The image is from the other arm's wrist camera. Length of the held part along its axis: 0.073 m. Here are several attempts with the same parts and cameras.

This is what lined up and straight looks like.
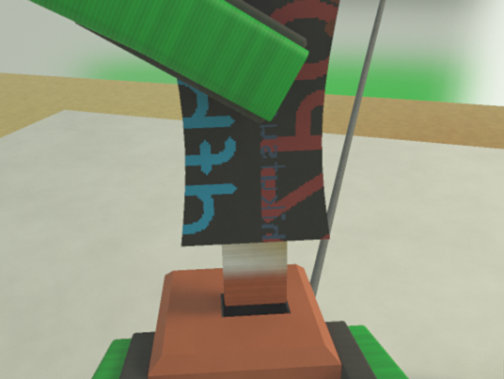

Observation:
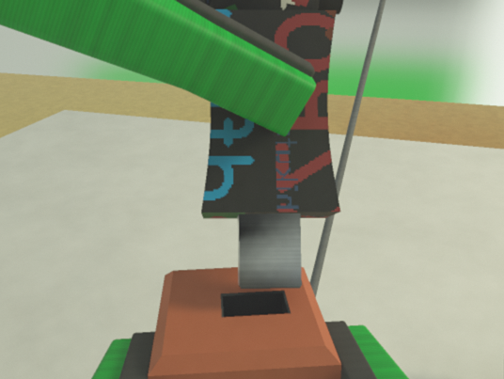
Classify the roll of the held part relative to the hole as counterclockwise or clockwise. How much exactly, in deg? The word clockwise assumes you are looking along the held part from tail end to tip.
clockwise, 1 degree
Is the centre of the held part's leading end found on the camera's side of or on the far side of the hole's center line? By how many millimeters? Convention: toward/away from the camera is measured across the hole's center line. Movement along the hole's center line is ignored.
far side, 0.8 mm
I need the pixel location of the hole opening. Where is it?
(254, 303)
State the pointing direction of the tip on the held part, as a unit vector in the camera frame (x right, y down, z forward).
[0.01, 1.00, -0.06]

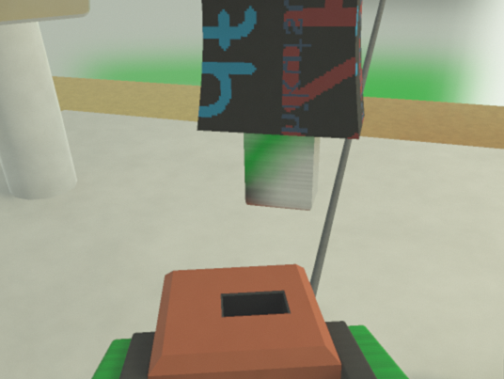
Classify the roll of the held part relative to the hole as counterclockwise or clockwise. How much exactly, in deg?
clockwise, 19 degrees
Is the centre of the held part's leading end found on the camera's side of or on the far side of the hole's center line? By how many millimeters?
far side, 0.6 mm
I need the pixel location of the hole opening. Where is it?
(254, 303)
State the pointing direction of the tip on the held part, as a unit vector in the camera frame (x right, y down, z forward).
[0.03, 0.88, 0.48]

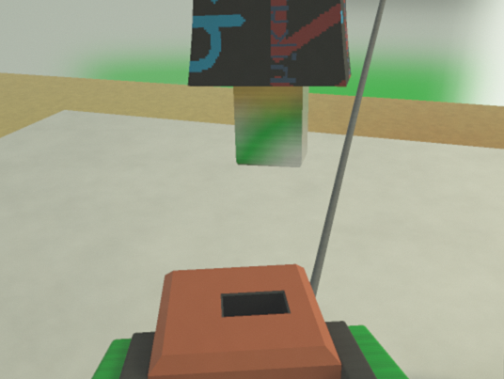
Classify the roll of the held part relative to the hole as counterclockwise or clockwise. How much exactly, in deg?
clockwise, 18 degrees
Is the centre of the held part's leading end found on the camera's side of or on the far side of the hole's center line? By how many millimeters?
far side, 4.5 mm
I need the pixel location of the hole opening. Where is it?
(254, 303)
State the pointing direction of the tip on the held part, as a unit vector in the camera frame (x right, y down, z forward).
[0.04, 0.91, 0.41]

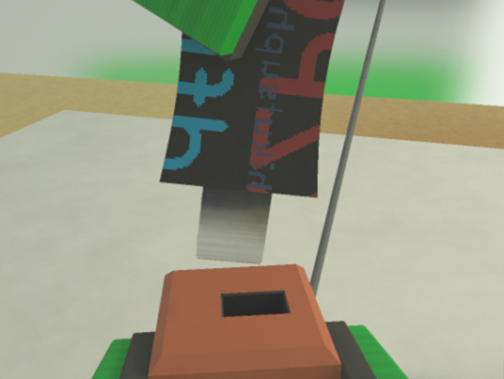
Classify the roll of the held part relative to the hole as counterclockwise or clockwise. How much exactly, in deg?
0 degrees
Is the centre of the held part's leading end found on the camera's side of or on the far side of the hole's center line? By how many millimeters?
camera's side, 2.2 mm
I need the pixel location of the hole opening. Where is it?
(254, 303)
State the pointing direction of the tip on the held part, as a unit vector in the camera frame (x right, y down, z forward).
[-0.12, 0.93, 0.36]

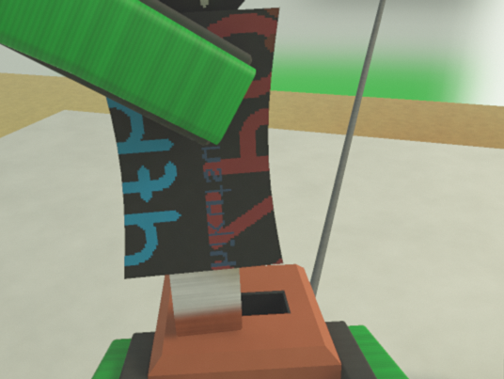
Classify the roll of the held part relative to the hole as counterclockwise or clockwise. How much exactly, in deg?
counterclockwise, 3 degrees
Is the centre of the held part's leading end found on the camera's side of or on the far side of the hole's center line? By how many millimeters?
camera's side, 6.9 mm
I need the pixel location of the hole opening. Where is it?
(254, 303)
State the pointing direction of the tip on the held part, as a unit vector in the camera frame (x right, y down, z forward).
[0.05, 0.91, 0.40]
